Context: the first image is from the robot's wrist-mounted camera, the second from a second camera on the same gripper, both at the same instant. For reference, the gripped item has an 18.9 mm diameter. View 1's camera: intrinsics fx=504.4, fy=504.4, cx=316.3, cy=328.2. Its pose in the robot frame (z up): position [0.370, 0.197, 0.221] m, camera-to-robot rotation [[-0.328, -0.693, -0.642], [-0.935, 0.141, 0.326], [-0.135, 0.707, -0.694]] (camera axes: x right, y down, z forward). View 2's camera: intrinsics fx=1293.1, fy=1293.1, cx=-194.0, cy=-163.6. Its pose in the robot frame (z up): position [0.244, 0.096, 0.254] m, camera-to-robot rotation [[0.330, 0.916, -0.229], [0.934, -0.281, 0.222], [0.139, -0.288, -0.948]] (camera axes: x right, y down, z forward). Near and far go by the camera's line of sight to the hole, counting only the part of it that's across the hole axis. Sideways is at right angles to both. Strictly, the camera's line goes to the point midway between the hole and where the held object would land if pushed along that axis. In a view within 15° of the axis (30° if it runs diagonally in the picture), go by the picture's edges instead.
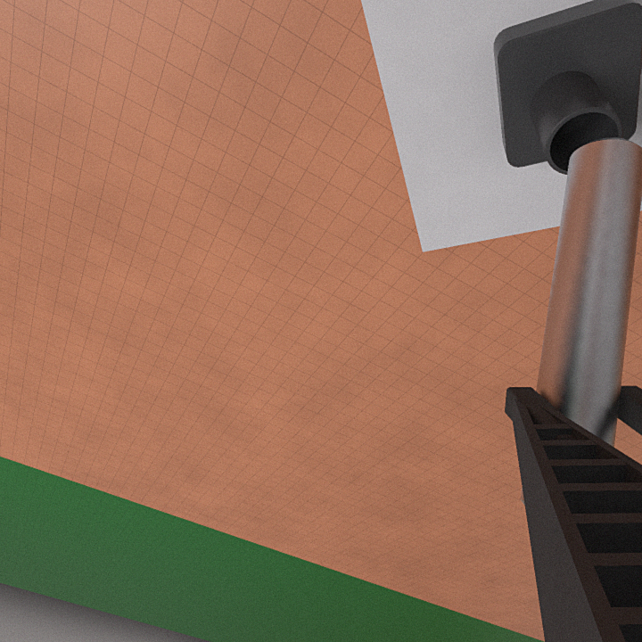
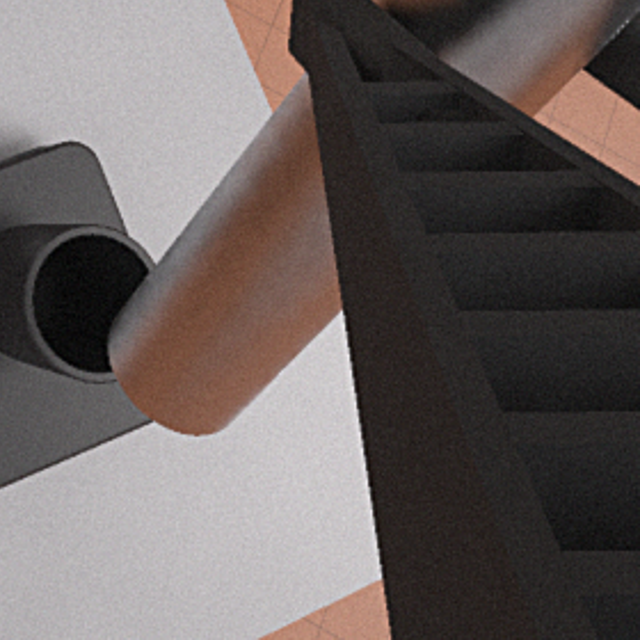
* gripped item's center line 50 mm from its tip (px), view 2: (356, 156)

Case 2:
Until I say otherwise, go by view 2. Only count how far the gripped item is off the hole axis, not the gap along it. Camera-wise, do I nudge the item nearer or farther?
nearer
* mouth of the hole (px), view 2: (96, 302)
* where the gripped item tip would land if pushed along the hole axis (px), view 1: (588, 119)
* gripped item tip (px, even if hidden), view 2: (169, 371)
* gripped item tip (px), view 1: (607, 153)
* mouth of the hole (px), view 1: (583, 143)
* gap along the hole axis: 22.8 mm

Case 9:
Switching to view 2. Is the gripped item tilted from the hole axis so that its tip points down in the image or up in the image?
down

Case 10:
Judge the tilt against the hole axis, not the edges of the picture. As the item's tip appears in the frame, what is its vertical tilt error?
Tip tilted down
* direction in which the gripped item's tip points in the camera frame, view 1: [0.23, -0.95, 0.21]
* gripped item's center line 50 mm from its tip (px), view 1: (585, 321)

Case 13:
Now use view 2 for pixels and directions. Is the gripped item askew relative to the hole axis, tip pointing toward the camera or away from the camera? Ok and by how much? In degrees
toward, 1 degree

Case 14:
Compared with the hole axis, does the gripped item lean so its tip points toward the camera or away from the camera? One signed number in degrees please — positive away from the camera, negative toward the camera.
-1
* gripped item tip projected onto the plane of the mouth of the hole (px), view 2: (108, 356)
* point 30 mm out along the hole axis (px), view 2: (176, 315)

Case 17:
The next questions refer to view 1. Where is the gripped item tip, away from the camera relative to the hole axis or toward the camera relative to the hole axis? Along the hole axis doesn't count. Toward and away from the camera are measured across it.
toward

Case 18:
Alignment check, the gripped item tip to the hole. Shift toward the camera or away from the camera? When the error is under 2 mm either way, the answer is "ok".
away

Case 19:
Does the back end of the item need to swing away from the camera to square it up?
No

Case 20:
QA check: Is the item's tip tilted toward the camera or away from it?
The tip is tilted 20° toward the camera.

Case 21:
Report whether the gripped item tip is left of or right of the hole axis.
right

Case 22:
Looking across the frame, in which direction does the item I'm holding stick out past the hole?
To the right.
